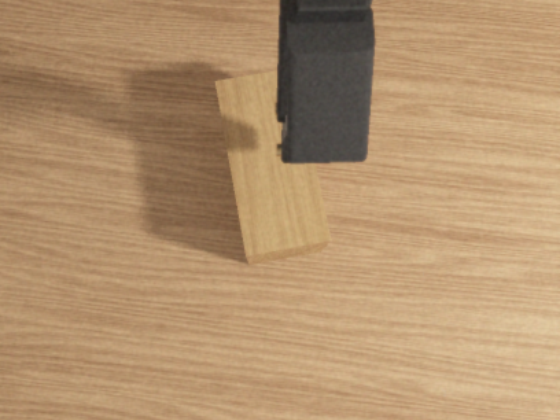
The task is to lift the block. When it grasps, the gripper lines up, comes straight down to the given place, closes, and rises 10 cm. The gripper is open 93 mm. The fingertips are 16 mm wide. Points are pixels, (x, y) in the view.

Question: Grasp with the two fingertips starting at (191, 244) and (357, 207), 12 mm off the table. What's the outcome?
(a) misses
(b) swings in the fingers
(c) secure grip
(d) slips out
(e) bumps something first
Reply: c
